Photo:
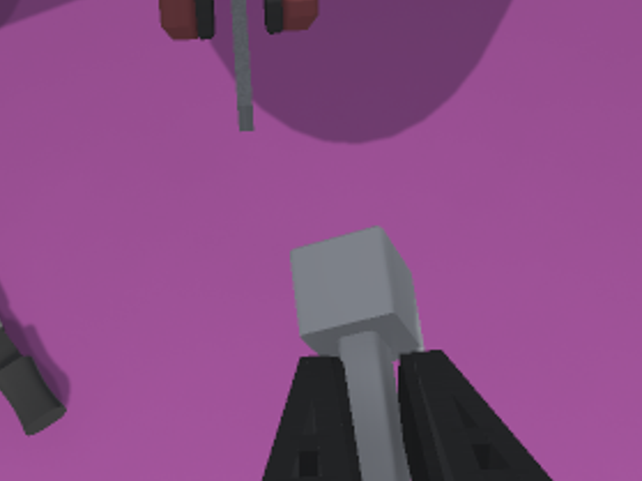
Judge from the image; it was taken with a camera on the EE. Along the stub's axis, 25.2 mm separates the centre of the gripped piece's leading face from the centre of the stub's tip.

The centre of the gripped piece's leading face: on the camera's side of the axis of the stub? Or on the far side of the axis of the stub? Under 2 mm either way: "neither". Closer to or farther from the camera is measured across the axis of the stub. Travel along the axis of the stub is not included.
camera's side
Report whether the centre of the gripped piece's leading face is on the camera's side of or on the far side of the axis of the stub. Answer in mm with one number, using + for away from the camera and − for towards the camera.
-5.3
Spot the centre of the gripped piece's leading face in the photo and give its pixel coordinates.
(352,261)
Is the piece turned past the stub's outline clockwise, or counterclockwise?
counterclockwise
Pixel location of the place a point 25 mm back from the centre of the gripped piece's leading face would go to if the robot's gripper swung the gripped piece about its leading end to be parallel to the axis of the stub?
(371,459)
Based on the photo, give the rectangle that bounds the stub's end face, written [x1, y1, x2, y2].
[237, 105, 253, 131]
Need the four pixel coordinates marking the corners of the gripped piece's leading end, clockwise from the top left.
(287,249), (380,223), (412,272), (327,294)
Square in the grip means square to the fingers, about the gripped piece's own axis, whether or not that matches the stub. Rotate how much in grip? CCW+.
-20°
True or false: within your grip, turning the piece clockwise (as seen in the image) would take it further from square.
False
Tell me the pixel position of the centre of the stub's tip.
(245,118)
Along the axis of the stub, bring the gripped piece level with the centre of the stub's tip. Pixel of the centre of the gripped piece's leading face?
(335,85)
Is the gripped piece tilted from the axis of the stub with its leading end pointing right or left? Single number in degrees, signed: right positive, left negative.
-3
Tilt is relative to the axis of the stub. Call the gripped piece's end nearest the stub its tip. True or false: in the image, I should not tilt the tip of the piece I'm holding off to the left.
True
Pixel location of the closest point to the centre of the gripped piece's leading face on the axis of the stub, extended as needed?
(256,288)
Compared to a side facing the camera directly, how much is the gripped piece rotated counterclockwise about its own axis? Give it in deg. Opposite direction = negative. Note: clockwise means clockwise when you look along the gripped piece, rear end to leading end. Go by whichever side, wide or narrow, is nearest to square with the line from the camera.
+13
